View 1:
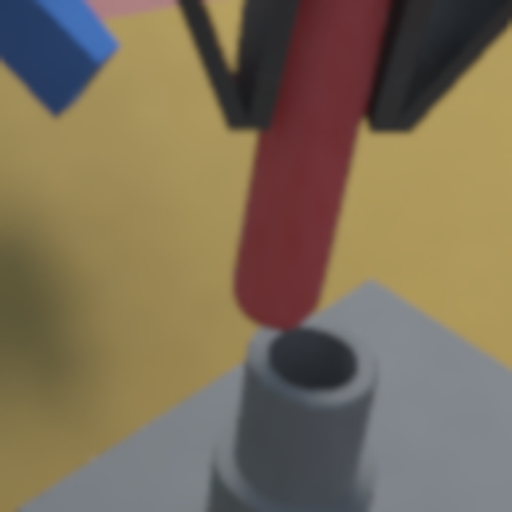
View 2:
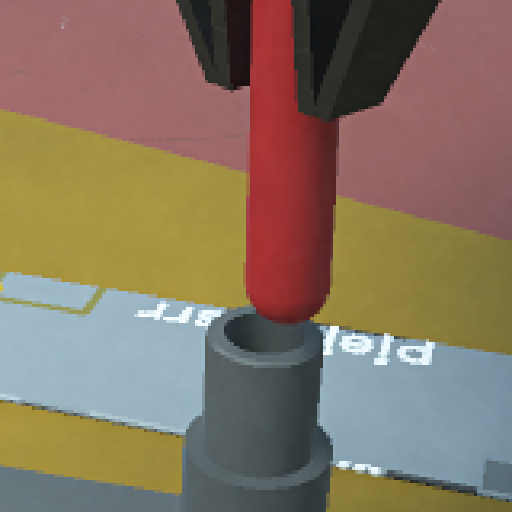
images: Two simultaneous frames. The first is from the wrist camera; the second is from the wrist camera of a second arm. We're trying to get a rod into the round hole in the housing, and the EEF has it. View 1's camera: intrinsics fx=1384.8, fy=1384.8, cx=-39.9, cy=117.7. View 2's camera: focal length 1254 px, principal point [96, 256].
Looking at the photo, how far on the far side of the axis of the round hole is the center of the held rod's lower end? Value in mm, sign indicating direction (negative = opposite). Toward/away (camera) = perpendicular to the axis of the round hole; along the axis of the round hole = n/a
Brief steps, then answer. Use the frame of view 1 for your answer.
View 1: tip at [270, 317], round hole at [312, 358]
View 2: tip at [286, 319], round hole at [265, 332]
Let g be the gap along the axis, d the offset away from view 1's camera, and s the offset to the right in view 1
s ≈ -4.6 mm
In view 1 it looks 3.1 mm out along the axis: 0.72 g + 0.69 d + 0.02 s = 3.1
In view 2 it looks 1.5 mm out along the axis: 0.86 g - 0.25 d + 0.44 s = 1.5
Solving: g = 4.2 mm, d = 0.3 mm
Final answer: 0.3
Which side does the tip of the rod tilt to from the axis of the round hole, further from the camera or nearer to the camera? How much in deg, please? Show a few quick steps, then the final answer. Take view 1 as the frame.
Tip at [270, 317]
30 mm back along its center line: [322, 60]
If it were straight, that would be at [308, 60]
The difference has a component of 2.8 px further from the camera
At about 6.26 px/mm, that's 2.8 / 6.26 = 0.4 mm
Its tail end leans asin(0.4 / 30) = 1° that way, so its tip points nearer to the camera
Final answer: Nearer, 1 degree
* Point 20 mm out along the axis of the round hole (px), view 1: [340, 200]
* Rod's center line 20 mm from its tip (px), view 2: [293, 137]
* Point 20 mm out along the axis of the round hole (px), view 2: [276, 161]
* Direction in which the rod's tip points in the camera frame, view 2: [0.03, 0.90, 0.43]
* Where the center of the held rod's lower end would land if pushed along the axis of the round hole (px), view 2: [283, 353]
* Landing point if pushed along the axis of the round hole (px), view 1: [266, 348]
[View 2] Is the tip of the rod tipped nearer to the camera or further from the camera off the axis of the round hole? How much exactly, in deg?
Nearer, 1 degree
